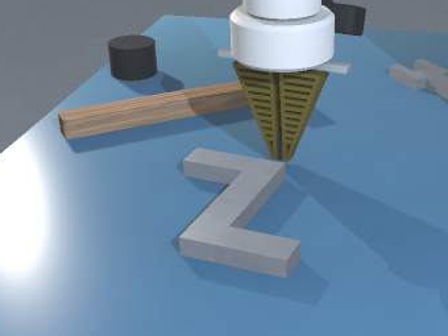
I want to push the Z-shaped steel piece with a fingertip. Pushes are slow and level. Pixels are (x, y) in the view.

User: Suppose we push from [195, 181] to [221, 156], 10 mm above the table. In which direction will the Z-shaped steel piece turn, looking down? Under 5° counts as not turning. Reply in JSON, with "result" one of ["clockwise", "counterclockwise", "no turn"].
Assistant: {"result": "clockwise"}
